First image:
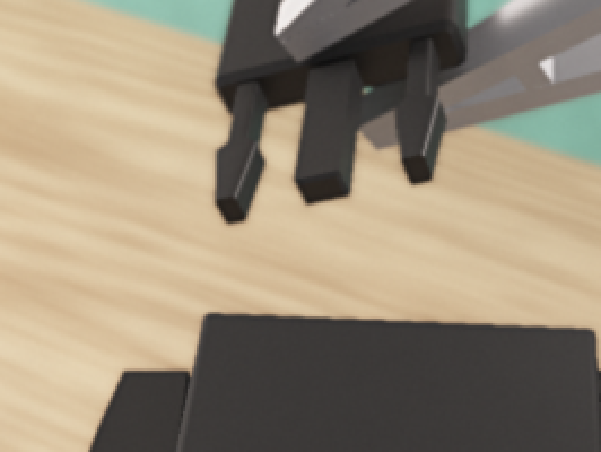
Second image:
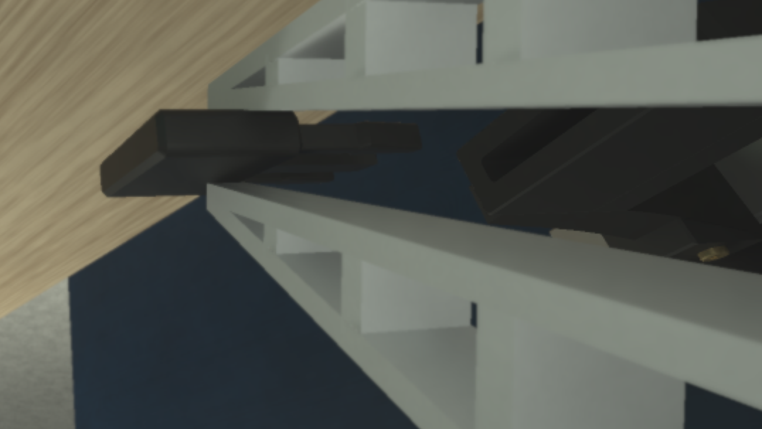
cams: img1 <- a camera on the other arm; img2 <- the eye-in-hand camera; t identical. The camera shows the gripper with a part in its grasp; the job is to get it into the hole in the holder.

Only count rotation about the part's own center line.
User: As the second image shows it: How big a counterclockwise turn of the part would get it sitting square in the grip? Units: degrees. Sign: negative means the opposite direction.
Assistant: -18

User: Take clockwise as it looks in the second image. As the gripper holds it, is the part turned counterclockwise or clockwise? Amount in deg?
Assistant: counterclockwise, 18°

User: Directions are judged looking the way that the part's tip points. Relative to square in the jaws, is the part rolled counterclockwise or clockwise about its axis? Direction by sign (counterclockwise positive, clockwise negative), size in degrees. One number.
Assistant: 18
